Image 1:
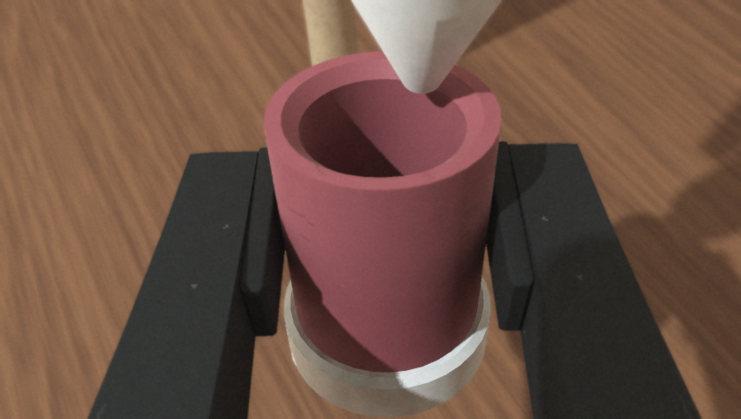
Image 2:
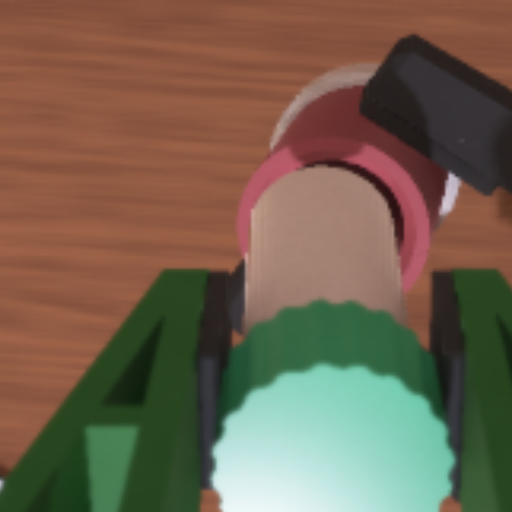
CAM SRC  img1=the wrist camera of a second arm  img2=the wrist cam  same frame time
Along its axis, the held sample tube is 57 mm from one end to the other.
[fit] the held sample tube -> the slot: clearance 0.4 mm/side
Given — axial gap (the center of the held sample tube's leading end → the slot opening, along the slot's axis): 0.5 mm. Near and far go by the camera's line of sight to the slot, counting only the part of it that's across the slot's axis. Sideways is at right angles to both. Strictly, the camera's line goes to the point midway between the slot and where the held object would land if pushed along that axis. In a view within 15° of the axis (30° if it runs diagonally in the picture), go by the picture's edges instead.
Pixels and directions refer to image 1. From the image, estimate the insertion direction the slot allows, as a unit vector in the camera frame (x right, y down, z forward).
[0.03, 0.72, 0.69]
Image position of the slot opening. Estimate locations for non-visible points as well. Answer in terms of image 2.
(332, 231)
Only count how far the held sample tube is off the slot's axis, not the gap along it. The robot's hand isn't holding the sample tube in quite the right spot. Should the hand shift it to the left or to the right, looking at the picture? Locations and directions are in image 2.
It should shift it to the right.
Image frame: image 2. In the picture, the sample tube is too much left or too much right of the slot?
Too much left
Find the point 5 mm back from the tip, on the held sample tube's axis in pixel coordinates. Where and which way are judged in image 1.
(423, 38)
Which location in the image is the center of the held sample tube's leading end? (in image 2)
(318, 182)
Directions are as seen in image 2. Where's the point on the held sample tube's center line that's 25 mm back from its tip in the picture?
(323, 284)
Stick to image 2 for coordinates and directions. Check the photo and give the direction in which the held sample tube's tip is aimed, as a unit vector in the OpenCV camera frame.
[-0.03, -0.40, 0.92]
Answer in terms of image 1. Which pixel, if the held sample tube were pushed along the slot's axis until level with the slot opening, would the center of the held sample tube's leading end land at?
(421, 84)
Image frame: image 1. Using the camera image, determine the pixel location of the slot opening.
(382, 111)
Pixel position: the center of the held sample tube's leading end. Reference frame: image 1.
(421, 79)
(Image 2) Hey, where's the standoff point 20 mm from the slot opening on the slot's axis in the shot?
(302, 292)
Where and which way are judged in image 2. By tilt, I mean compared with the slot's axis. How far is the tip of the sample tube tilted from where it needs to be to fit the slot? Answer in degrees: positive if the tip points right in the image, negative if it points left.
-12°
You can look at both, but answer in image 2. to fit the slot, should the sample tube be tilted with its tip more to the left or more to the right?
right
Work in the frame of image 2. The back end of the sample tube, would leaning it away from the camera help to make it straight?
No
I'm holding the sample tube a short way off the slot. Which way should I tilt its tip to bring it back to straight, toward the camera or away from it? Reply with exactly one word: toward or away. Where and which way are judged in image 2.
away
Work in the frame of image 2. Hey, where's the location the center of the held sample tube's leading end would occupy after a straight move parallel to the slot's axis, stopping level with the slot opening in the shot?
(319, 181)
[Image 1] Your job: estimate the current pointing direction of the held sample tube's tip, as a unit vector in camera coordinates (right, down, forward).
[0.03, 0.56, 0.83]
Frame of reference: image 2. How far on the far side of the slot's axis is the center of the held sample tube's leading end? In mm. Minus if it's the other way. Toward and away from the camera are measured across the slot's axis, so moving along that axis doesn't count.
-4
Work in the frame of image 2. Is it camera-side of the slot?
Yes.
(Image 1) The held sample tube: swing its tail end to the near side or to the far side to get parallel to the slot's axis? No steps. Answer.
far side
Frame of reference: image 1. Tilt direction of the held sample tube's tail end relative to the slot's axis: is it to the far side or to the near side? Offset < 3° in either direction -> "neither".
near side
